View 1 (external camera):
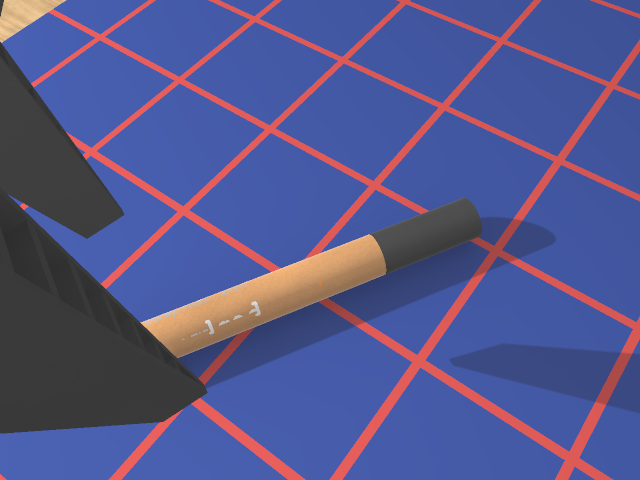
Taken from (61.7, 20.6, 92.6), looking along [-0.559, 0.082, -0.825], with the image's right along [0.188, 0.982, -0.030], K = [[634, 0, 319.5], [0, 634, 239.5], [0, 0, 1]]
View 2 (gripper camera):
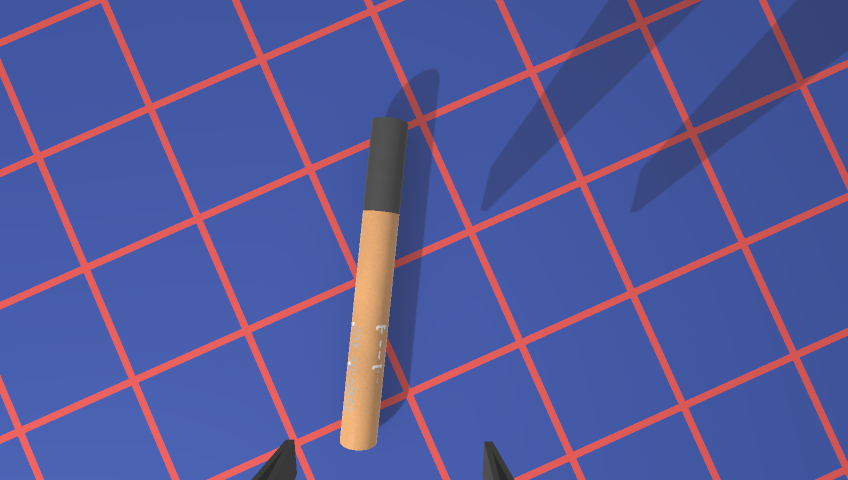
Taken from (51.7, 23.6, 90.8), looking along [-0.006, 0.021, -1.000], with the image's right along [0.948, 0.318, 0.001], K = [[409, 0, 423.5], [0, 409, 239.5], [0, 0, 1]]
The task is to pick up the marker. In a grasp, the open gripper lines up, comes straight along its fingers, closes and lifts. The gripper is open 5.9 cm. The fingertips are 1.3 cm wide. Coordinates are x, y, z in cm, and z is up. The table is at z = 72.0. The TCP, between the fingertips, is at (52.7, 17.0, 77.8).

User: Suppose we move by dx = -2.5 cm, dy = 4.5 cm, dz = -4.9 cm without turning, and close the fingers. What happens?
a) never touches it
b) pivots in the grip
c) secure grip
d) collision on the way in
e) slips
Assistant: c
